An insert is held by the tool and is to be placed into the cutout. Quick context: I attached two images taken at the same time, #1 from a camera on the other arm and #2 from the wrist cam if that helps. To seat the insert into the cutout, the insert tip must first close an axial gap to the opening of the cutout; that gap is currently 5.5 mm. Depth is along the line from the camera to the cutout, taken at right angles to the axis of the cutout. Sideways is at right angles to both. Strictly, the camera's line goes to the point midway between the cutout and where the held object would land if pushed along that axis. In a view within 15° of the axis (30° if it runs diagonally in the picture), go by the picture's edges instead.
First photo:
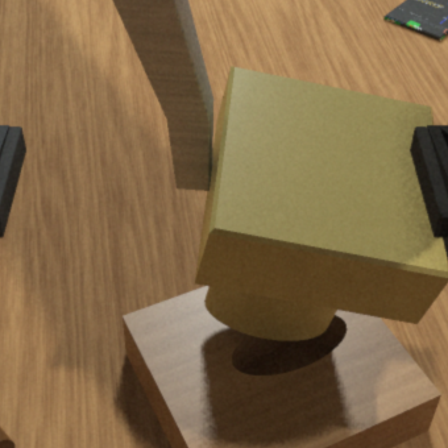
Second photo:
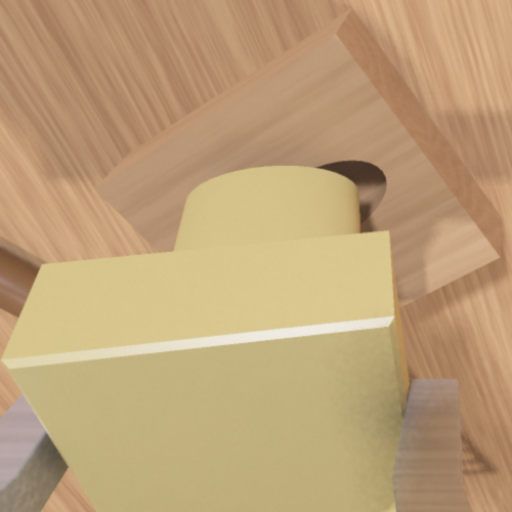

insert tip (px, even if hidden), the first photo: (265, 313)
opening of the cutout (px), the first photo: (290, 342)
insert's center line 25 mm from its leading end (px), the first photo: (285, 269)
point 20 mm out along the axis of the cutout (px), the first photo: (295, 300)
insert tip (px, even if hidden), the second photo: (274, 196)
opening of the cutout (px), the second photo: (317, 208)
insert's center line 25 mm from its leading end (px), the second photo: (266, 266)
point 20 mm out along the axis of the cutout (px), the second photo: (297, 252)
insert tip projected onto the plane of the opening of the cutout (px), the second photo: (280, 185)
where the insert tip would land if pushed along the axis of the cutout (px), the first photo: (264, 324)
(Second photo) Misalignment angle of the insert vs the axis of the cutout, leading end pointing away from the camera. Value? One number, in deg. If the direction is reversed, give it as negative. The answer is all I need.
-1.6
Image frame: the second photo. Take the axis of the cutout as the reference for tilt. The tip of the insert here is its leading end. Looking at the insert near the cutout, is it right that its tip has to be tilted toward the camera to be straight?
No
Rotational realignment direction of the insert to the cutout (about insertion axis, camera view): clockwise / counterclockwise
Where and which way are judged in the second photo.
counterclockwise
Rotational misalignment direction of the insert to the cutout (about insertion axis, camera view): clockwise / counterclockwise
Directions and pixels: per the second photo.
clockwise
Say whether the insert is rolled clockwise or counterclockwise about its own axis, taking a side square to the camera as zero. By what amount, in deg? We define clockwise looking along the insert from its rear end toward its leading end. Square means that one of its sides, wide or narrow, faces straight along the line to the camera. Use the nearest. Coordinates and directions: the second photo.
15.9° counterclockwise
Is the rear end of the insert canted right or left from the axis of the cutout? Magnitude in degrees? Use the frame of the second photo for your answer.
12.4° right
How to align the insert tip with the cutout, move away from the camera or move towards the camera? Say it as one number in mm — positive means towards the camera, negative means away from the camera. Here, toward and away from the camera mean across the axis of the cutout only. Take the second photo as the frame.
-1.2
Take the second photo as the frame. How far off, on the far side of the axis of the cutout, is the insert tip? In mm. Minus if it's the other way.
-1.2
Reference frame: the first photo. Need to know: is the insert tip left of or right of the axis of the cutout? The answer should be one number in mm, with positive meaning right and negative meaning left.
-8.4
